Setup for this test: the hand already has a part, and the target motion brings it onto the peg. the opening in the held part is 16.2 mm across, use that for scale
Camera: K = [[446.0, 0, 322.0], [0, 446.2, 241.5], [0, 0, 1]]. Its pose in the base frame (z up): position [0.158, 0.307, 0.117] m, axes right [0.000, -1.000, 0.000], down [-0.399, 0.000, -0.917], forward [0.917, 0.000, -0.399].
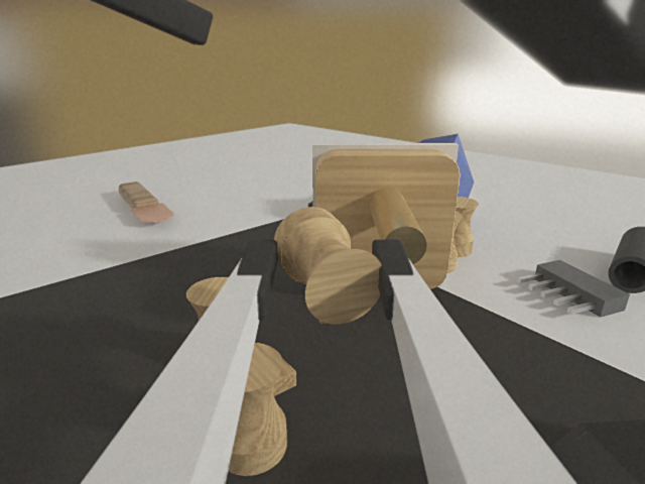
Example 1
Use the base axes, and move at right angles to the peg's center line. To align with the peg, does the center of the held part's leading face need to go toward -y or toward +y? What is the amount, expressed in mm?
-y, 34.4 mm
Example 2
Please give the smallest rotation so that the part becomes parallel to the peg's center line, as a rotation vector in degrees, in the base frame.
[0, 2, -20]
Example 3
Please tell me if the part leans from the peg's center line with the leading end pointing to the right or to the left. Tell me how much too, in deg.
Left, 19°
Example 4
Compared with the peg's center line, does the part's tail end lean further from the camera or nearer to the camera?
Further
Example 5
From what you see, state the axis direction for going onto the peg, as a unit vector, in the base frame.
[1.00, 0.00, 0.00]
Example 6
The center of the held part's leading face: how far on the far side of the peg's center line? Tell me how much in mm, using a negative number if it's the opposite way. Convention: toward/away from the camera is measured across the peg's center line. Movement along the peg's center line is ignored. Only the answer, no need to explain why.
-15.8
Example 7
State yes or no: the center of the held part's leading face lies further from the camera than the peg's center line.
No
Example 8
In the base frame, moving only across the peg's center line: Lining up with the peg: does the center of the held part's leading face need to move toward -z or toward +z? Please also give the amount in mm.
-z, 9.1 mm
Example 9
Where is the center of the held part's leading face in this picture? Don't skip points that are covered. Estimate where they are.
(307, 239)
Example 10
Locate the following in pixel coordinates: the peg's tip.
(404, 246)
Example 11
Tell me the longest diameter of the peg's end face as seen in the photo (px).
45 px
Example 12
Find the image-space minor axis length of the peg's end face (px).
39 px
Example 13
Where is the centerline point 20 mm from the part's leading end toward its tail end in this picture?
(329, 267)
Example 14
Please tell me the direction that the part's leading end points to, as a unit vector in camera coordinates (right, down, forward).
[-0.34, -0.40, 0.85]
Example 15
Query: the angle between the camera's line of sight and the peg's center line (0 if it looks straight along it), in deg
26°
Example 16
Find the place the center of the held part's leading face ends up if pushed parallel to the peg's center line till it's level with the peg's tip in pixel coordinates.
(308, 223)
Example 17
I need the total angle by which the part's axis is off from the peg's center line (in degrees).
20°
